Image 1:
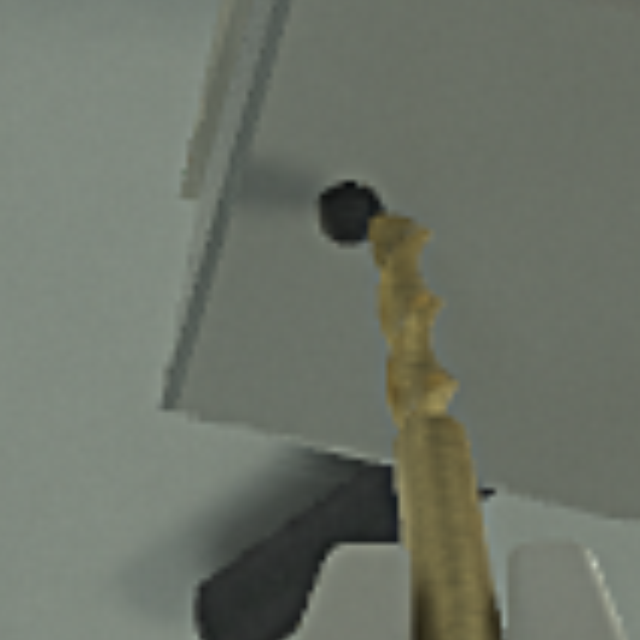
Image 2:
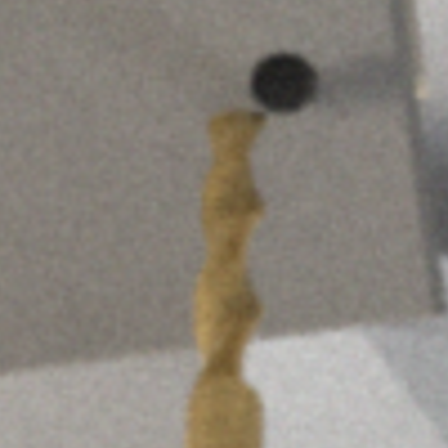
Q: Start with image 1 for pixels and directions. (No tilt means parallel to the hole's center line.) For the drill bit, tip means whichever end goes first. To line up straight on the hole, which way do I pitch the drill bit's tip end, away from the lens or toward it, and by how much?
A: Toward the lens, 3.0°
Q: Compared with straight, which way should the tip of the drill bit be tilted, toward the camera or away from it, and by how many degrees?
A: Toward the camera, 3.0°
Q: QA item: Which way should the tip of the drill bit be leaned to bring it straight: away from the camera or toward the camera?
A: The tip should be leaned 3.0° toward the camera.
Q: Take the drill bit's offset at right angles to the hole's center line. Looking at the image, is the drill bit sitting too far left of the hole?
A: No
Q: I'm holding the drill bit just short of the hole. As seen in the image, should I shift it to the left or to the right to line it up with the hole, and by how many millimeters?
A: To the left, 3.9 mm
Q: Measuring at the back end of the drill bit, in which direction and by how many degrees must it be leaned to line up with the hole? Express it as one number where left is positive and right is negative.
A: +3.0°
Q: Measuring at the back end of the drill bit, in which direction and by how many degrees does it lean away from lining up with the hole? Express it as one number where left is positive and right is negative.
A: -3.0°
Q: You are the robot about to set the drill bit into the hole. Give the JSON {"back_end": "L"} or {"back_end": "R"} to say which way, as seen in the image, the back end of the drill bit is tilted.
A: {"back_end": "R"}
